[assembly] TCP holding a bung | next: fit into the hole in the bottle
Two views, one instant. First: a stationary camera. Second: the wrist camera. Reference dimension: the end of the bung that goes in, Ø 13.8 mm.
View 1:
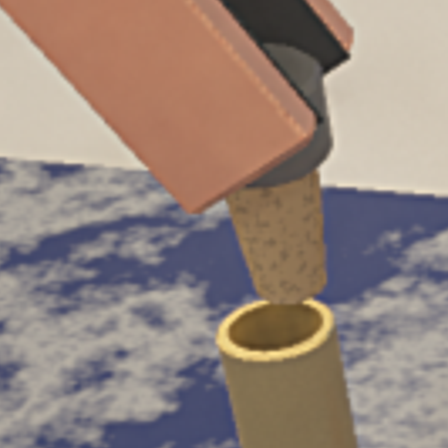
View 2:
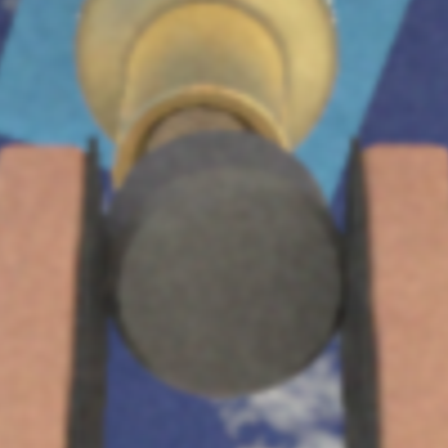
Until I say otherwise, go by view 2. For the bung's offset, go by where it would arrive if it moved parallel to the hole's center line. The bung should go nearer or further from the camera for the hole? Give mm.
Further, 3.6 mm.

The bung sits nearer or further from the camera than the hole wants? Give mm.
Nearer, 3.6 mm.

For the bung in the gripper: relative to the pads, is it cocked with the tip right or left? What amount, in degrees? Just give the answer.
left, 5 degrees

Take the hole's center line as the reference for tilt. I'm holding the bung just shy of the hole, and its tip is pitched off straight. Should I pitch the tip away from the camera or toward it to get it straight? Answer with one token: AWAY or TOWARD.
TOWARD
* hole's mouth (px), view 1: [275, 326]
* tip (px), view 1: [291, 284]
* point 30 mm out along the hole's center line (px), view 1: [238, 147]
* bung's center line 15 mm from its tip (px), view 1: [274, 198]
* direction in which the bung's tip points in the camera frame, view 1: [0.04, 0.75, 0.66]
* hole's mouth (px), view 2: [202, 173]
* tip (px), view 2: [199, 161]
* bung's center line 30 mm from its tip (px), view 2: [225, 267]
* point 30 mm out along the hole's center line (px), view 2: [198, 285]
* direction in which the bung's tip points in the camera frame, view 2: [-0.08, -0.32, 0.95]
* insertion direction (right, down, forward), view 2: [0.00, -0.34, 0.94]
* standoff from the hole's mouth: 7.2 mm
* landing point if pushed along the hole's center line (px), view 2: [200, 138]
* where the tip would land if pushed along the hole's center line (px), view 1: [299, 325]
